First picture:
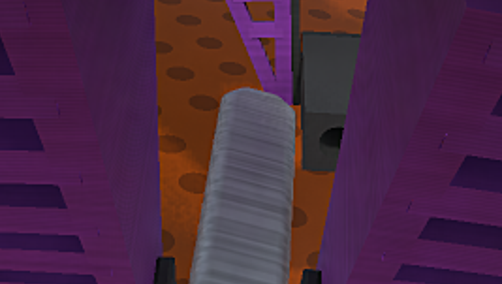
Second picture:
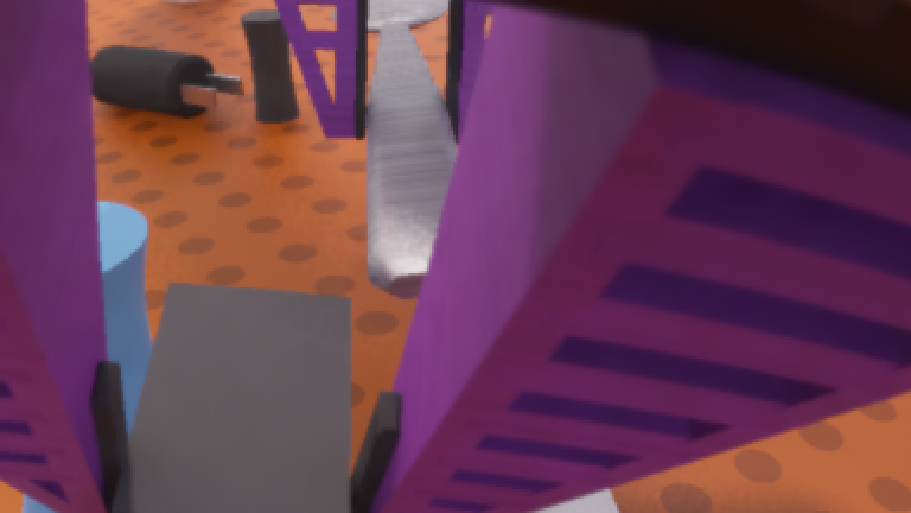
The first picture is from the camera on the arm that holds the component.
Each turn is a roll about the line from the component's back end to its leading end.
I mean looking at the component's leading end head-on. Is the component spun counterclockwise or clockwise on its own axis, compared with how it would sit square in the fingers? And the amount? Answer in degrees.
counterclockwise, 12°

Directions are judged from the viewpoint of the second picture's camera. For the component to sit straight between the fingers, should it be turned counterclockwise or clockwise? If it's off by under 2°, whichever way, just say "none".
clockwise
